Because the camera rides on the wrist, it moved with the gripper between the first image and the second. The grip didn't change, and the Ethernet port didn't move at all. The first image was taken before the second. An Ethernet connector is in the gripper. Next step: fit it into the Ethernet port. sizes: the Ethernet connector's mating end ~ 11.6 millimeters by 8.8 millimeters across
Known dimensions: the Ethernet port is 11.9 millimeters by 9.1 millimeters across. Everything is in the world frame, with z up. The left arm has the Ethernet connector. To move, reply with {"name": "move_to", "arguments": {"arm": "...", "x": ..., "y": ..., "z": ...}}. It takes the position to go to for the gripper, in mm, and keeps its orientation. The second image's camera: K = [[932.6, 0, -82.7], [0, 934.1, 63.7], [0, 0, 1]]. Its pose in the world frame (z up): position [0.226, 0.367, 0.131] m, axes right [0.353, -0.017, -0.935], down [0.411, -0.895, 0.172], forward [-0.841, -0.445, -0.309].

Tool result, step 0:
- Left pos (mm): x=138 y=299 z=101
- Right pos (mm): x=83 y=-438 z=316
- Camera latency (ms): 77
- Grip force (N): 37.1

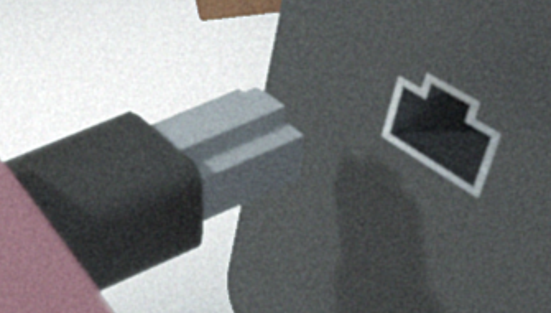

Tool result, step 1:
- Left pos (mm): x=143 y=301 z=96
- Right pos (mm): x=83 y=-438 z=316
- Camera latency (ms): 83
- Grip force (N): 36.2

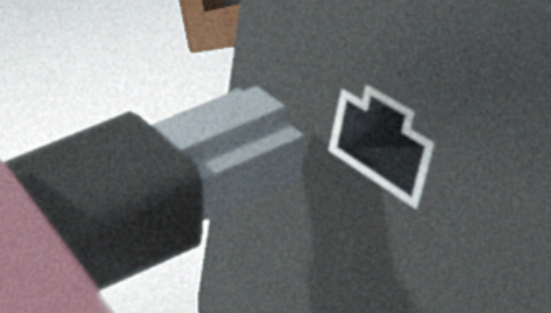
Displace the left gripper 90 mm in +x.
{"name": "move_to", "arguments": {"arm": "left", "x": 233, "y": 301, "z": 96}}
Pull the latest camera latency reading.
83 ms
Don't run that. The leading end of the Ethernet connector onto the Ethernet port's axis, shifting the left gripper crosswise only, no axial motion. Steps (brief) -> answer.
Now at x=143 y=301 z=96
Move by x=8 y=1 z=0
x: 143 + 8 = 151
y: 301 + 1 = 302
z: 96 + 0 = 96
=> {"name": "move_to", "arguments": {"arm": "left", "x": 151, "y": 302, "z": 96}}
